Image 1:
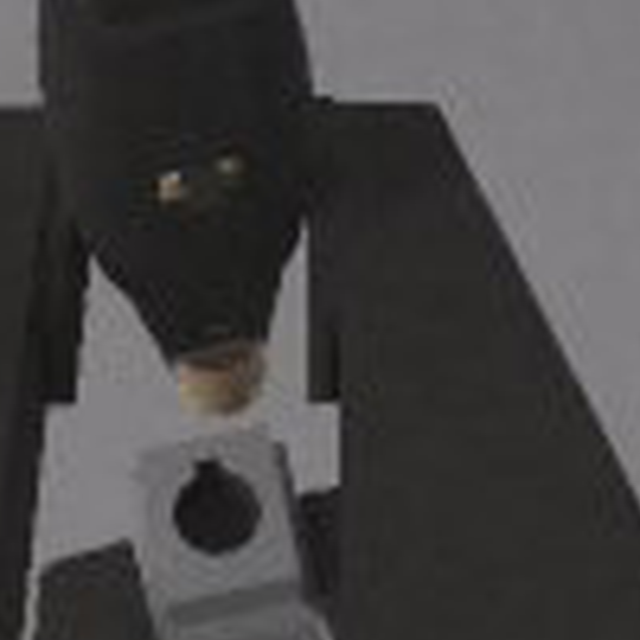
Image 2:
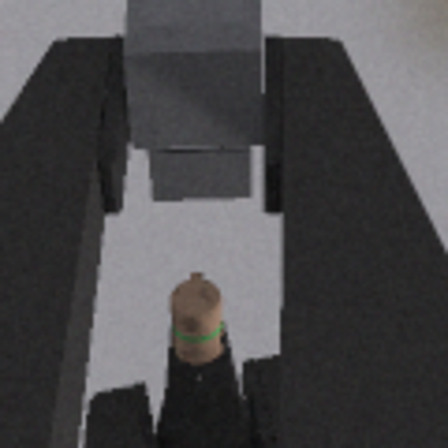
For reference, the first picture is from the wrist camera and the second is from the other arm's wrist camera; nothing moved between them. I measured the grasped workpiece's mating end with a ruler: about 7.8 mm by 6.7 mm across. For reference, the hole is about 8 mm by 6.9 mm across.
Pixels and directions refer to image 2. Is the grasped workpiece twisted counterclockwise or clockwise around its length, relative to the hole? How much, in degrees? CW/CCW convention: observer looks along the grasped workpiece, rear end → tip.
counterclockwise, 2 deg
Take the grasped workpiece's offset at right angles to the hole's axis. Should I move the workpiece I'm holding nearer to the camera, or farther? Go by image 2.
I should move it nearer.
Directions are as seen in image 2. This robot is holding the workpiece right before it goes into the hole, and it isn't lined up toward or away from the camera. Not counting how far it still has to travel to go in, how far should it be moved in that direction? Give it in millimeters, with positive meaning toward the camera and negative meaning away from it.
+2 mm
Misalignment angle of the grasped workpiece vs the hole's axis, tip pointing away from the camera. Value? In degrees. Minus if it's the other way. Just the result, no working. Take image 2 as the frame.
0
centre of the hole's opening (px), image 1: [217, 512]
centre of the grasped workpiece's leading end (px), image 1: [219, 375]
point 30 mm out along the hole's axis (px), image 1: [193, 380]
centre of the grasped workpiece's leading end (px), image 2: [195, 296]
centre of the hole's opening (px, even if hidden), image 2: [202, 160]
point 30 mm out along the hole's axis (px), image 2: [212, 332]
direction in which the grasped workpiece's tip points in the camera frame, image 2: [0.00, -0.79, -0.61]
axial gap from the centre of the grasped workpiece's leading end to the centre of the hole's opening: 25 mm
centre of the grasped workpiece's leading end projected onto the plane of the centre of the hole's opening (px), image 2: [185, 150]
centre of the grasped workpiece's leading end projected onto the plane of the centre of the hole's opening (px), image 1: [236, 486]
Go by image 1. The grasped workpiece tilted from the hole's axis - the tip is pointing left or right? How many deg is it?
0 deg
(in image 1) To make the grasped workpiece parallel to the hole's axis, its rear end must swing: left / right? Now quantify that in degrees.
0 deg
